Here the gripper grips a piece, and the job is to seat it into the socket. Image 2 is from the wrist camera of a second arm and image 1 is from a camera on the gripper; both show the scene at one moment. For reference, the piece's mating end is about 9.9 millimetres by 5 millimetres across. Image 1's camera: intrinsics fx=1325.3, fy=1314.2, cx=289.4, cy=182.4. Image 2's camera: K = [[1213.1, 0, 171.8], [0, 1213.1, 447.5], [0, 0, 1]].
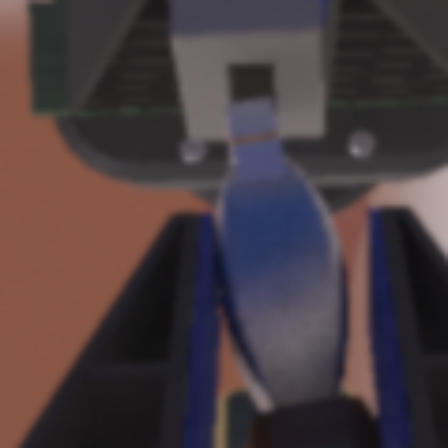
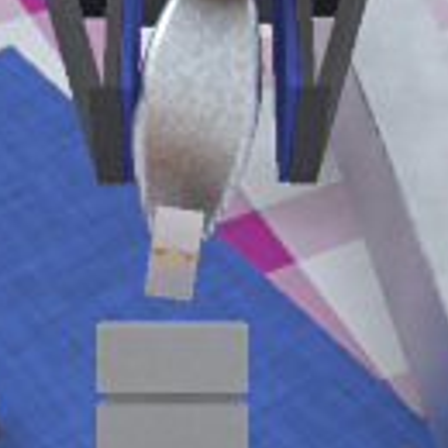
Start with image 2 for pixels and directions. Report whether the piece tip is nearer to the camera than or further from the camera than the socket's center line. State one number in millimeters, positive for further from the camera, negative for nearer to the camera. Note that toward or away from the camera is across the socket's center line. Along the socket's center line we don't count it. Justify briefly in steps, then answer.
Image 2: leading end at (168, 296), socket at (172, 327)
Image 1: leading end at (249, 121), socket at (252, 90)
Let g be the gap along the axis, d the offset away from image 2's camera, and s the offset to the right in image 2
s ≈ -0.4 mm
In image 2 it looks 3.4 mm out along the axis: 1.0 g - 0.06 d = 3.4
In image 1 it looks 3.4 mm out along the axis: 0.82 g - 0.57 d - 0.03 s = 3.4
Solving: g = 3.3 mm, d = -1.2 mm
Answer: -1.2
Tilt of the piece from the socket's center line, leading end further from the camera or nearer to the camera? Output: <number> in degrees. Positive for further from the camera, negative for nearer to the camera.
+7
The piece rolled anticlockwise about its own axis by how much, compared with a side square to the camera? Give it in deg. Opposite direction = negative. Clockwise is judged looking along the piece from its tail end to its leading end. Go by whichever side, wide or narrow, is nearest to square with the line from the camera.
-1
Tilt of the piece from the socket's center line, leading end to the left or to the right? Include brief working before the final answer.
Leading end at (168, 296)
20 mm back along its center line: (197, 110)
If it were straight, that would be at (168, 111)
The difference has a component of 28.8 px to the right
At about 9.26 px/mm, that's 28.8 / 9.26 = 3.1 mm
Its tail end leans asin(3.1 / 20) = 9° that way, so its leading end points to the left
Answer: Left
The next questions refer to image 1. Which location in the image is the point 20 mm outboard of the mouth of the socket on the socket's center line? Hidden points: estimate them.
(253, 251)
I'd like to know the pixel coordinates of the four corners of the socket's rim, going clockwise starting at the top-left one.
(224, 64), (273, 62), (277, 114), (231, 116)
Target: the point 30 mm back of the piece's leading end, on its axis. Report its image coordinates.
(300, 383)
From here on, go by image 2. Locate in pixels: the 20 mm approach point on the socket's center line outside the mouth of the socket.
(172, 144)
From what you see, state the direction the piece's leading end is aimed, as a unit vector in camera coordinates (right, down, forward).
[-0.16, 0.97, 0.16]
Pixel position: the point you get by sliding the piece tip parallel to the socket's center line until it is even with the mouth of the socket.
(168, 326)
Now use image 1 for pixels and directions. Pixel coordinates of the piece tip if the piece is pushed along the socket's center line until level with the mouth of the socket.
(248, 96)
